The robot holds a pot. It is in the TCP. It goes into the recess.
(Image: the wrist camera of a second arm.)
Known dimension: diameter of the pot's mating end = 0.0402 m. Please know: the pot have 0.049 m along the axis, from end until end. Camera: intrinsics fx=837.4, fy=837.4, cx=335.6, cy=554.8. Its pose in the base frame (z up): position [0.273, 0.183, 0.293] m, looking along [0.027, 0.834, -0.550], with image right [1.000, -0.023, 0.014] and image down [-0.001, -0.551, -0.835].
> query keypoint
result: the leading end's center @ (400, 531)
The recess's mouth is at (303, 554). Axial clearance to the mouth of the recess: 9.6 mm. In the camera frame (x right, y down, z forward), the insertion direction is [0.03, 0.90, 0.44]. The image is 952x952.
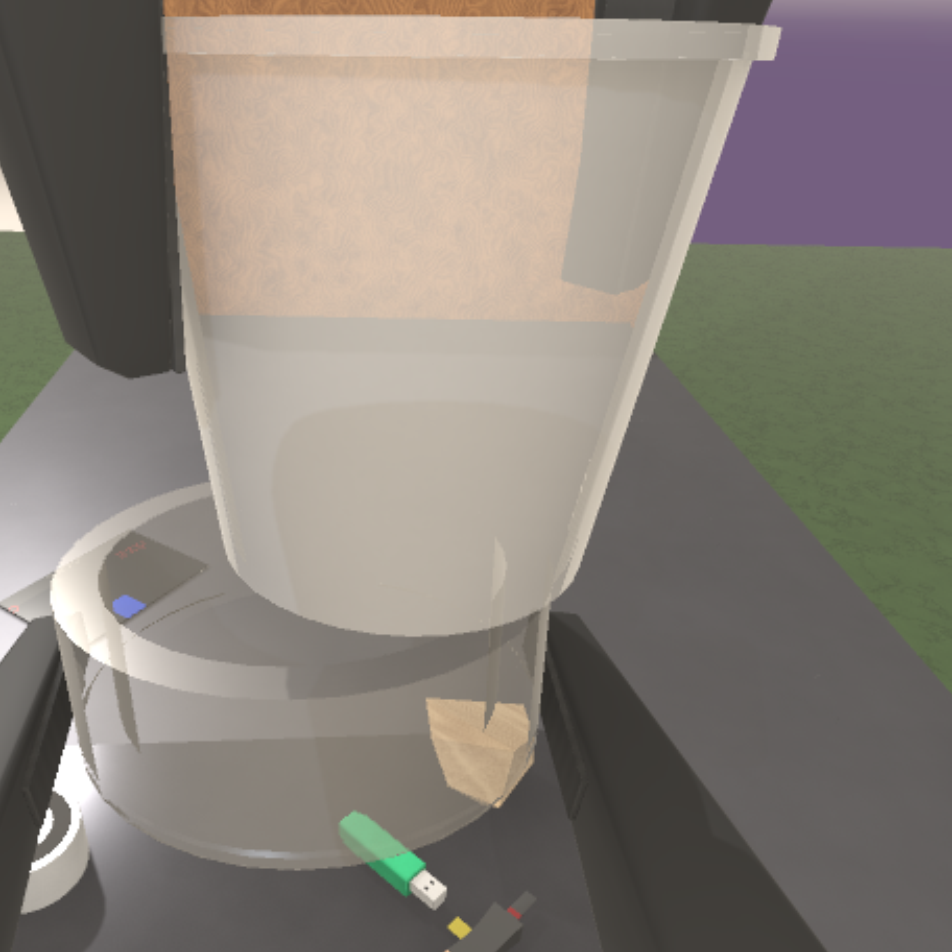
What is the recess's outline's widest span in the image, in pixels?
407 px
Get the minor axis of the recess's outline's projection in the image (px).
183 px
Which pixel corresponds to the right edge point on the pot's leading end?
(575, 533)
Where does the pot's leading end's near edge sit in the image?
(413, 636)
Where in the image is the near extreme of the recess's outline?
(293, 666)
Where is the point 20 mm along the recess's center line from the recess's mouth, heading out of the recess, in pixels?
(296, 410)
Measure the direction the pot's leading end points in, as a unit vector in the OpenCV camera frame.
[-0.01, 0.86, 0.52]
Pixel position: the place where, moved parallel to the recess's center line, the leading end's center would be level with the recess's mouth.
(399, 604)
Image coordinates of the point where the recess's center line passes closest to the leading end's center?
(299, 488)
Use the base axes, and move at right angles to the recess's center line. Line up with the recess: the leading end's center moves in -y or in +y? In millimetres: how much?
+y, 14.2 mm
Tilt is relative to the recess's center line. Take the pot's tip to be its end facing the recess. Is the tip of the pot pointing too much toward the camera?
No
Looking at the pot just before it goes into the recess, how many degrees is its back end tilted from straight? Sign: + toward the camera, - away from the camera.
+4.9°
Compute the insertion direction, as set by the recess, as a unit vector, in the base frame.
[0.04, -0.13, -0.99]
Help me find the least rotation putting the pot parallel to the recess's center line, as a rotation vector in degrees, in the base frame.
[-5, -2, 0]
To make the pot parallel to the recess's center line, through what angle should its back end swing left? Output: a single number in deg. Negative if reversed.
2.1
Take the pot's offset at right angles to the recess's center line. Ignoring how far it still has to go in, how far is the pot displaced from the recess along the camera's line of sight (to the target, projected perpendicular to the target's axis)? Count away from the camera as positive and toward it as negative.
-14.0 mm
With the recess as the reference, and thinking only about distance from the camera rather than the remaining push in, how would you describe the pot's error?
Closer to the camera than the target
